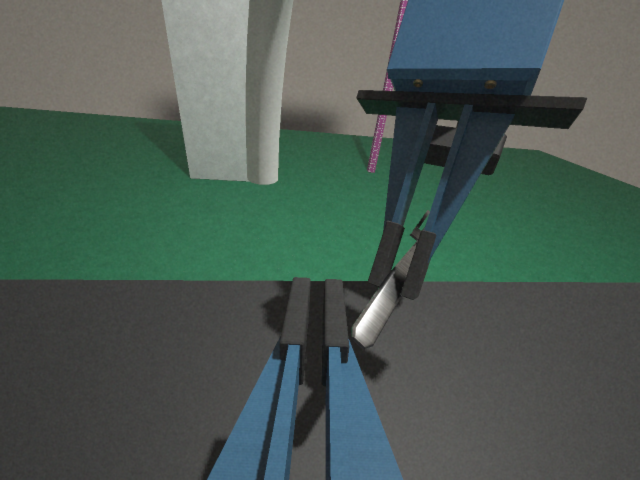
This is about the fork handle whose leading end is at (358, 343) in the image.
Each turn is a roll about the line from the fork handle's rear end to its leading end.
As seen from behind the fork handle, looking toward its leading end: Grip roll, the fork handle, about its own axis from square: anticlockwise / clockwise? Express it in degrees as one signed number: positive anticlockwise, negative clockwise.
29
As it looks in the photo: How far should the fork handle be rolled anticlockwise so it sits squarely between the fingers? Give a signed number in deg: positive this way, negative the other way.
29
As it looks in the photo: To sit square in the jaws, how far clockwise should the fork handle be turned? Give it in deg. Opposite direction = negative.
-29
